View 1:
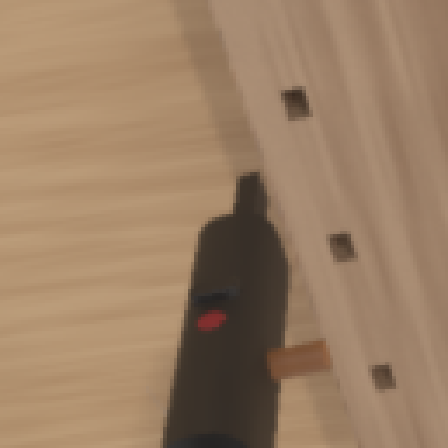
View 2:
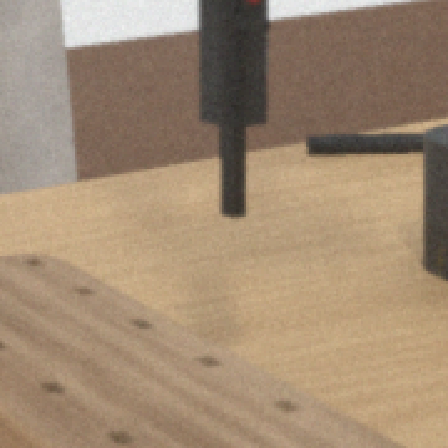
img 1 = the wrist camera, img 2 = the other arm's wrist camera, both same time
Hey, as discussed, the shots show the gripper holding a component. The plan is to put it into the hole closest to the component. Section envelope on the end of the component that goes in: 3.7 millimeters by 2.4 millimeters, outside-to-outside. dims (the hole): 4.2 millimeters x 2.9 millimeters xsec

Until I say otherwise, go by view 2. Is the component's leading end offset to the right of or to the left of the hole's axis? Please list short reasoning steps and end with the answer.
Tip at [233, 215], hole at [208, 361]
Gap along the axis ≈ 23.9 mm
Pushed straight in, it lands at [225, 363]
Its miss has a component of 17.7 px right
Scale that way ≈ 6.36 px/mm
Offset = 17.7 / 6.36 = 2.8 mm
So: right
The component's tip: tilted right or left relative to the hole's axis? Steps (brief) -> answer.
Tip at [233, 215]
30 mm back along its center line: [233, 13]
If it were straight, that would be at [243, 14]
The difference has a component of 9.9 px left
At about 6.89 px/mm, that's 9.9 / 6.89 = 1.4 mm
Its rear end leans asin(1.4 / 30) = 3° that way, so its tip points right
So: right
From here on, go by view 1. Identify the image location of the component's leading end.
[253, 186]
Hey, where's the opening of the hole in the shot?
[296, 104]
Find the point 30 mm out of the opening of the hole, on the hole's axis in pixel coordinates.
[270, 226]
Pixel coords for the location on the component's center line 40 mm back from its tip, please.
[223, 414]
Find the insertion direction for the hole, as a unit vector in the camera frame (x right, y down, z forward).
[0.07, -0.65, 0.76]
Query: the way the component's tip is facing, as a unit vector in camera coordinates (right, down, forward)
[0.03, -0.66, 0.75]
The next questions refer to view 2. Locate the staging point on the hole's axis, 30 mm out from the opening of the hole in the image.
[216, 174]
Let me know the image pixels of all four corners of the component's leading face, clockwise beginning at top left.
[219, 214], [233, 212], [246, 216], [233, 218]
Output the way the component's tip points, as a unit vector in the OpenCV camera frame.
[0.02, 0.96, 0.29]
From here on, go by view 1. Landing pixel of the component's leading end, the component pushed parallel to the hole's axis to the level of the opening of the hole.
[275, 93]
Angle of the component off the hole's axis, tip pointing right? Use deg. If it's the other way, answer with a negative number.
-3
